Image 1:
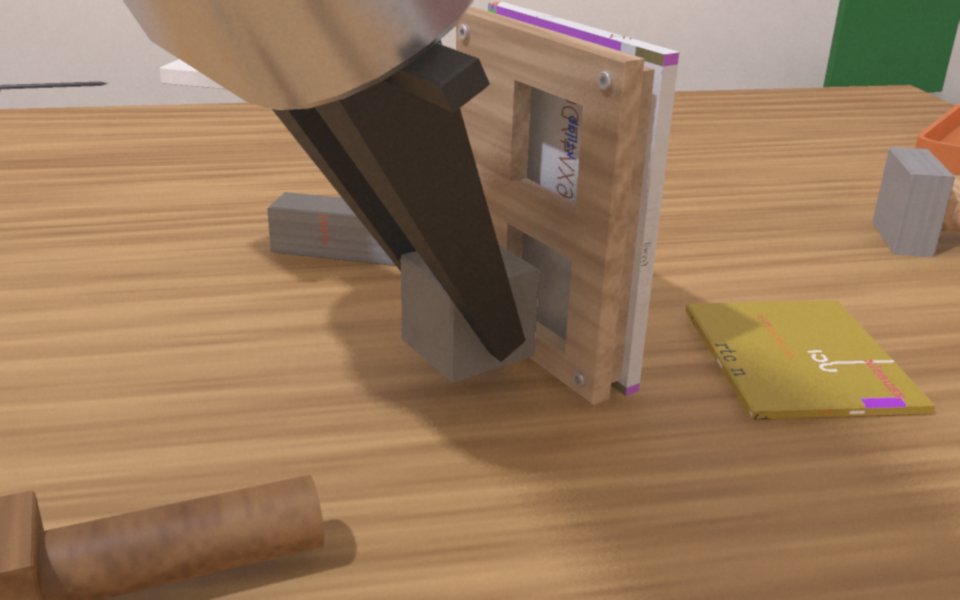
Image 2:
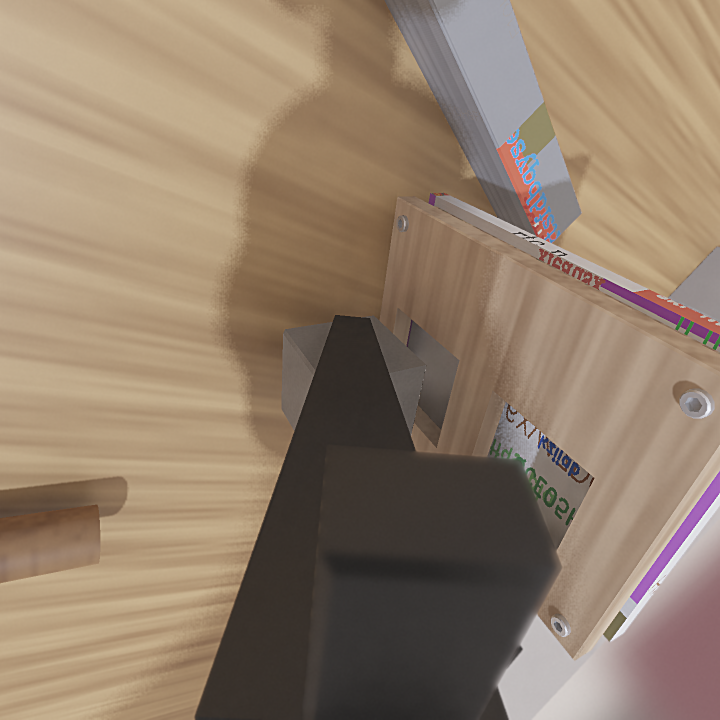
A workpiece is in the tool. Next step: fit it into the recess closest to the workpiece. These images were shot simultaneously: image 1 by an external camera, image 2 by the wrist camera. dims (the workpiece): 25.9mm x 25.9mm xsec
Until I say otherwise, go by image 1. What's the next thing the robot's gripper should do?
It's lined up and straight, so slide it straight in.
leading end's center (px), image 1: [510, 294]
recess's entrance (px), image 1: [535, 288]
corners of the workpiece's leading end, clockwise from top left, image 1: [486, 238], [539, 270], [534, 351], [484, 315]
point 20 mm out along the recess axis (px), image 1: [476, 305]
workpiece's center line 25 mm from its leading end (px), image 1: [432, 316]
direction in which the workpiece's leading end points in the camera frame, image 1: [0.83, -0.23, 0.50]
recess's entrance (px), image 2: [416, 376]
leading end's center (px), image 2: [393, 378]
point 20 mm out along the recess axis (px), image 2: [353, 390]
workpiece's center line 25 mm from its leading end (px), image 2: [308, 397]
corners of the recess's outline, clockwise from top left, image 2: [397, 307], [459, 360], [436, 448], [383, 388]
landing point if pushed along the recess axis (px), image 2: [417, 373]
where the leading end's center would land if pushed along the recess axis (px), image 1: [533, 287]
